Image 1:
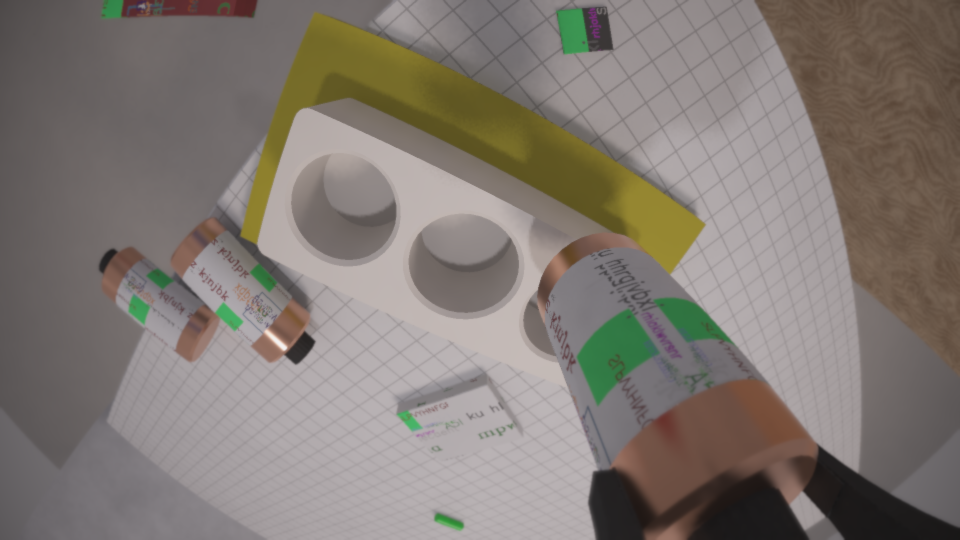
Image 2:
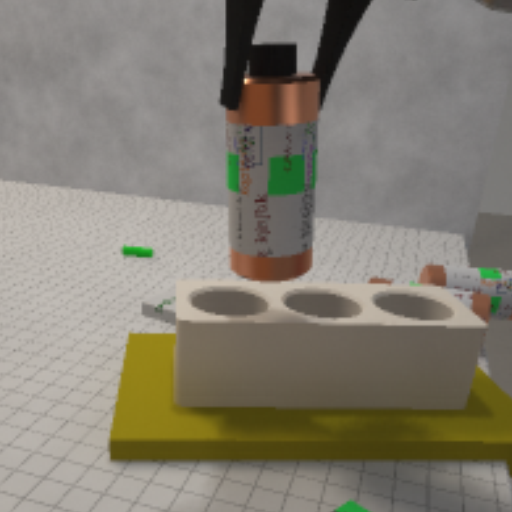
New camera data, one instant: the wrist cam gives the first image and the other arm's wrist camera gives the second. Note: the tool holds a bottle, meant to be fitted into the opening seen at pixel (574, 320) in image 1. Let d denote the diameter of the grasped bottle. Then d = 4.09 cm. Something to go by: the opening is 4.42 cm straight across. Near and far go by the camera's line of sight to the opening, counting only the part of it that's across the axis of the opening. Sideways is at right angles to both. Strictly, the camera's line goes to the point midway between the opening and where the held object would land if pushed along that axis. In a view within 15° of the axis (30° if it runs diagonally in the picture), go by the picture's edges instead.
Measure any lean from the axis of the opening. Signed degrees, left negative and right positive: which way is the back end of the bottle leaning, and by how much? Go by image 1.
+5°
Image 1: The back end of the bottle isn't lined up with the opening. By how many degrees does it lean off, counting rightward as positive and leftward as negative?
+5°
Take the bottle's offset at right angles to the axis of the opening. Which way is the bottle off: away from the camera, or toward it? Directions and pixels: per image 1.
toward
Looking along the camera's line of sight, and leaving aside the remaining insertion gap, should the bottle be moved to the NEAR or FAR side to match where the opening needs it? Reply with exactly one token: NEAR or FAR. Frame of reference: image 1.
FAR
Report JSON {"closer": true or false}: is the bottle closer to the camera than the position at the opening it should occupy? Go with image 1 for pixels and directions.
{"closer": true}
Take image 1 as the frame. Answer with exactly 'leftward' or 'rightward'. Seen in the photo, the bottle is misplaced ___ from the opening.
rightward
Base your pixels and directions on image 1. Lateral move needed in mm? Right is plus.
-12 mm
